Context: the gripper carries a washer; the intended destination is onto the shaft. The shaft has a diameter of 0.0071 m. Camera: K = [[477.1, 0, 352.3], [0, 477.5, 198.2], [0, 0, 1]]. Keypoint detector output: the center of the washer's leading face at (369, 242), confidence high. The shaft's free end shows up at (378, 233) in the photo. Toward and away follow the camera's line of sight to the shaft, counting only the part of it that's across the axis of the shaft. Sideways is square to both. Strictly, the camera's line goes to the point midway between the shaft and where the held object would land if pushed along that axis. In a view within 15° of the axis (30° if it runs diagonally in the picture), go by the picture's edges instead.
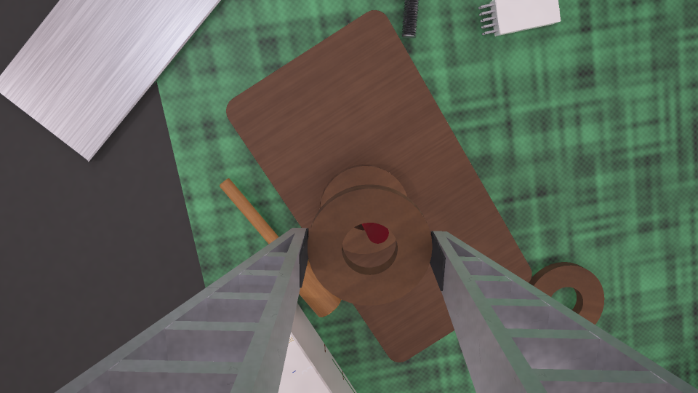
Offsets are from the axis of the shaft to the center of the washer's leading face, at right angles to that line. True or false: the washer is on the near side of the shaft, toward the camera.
True
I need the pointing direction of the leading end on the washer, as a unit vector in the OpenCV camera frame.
[0.00, -0.27, 0.96]
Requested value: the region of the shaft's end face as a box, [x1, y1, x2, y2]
[367, 222, 388, 243]
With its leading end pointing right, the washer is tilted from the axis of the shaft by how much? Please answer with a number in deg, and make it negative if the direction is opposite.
7
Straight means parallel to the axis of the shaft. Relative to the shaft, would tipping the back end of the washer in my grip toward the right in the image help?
Yes
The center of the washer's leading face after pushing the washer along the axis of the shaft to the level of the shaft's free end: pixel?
(364, 232)
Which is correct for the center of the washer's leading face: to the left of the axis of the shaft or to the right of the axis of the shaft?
Left
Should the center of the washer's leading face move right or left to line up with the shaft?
Right
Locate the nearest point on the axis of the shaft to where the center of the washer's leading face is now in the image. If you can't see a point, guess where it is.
(384, 243)
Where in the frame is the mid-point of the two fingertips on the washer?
(369, 244)
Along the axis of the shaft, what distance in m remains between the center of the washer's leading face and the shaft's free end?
0.0126 m
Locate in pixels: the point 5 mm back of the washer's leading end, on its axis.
(369, 248)
